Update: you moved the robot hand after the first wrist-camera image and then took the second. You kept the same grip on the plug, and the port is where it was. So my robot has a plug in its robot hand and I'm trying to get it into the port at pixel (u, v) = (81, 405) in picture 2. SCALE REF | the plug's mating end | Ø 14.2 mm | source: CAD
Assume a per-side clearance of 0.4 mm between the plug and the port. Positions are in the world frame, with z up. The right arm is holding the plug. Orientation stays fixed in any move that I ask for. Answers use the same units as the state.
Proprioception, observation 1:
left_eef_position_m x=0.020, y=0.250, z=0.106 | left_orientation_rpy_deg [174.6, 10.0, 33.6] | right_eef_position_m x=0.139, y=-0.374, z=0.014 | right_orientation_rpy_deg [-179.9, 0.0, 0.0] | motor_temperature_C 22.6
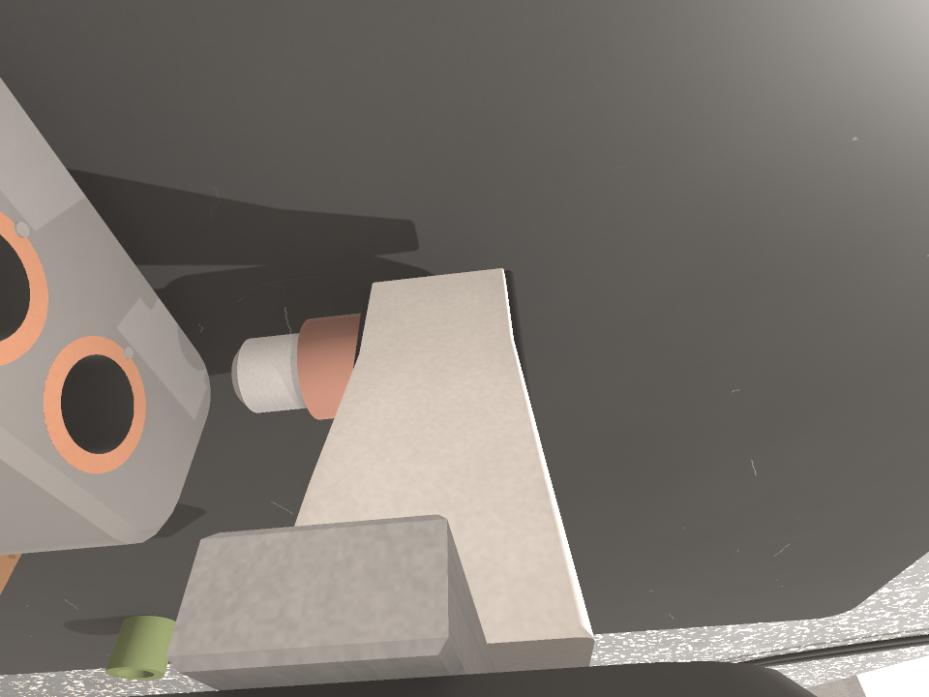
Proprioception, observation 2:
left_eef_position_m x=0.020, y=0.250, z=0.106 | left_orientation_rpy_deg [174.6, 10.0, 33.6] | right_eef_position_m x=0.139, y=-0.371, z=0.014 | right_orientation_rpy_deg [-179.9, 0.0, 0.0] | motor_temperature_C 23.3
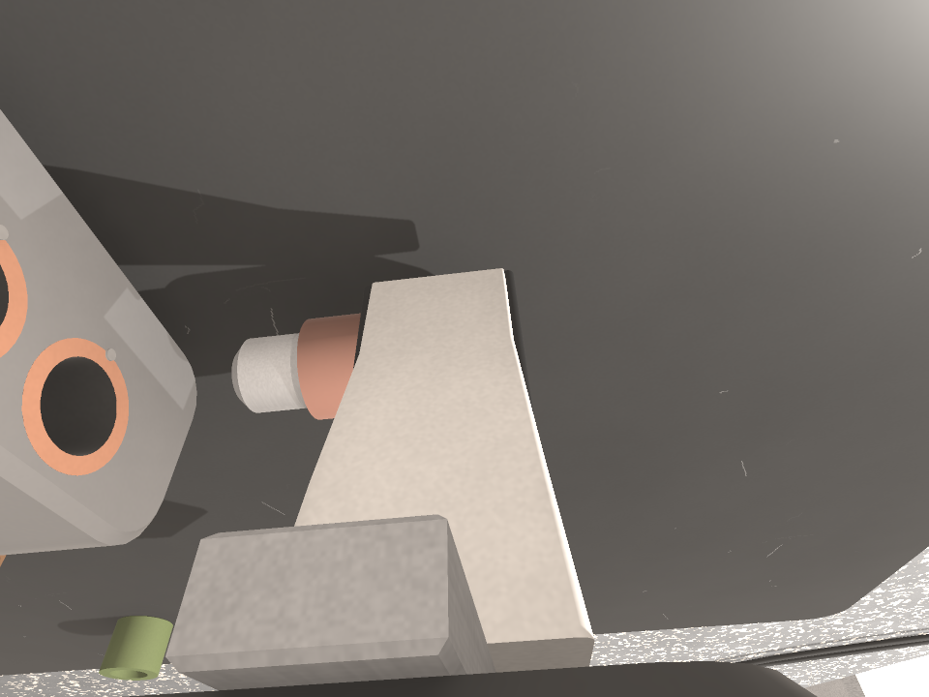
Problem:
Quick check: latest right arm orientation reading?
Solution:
[-179.9, 0.0, 0.0]
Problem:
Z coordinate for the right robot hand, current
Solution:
0.014 m
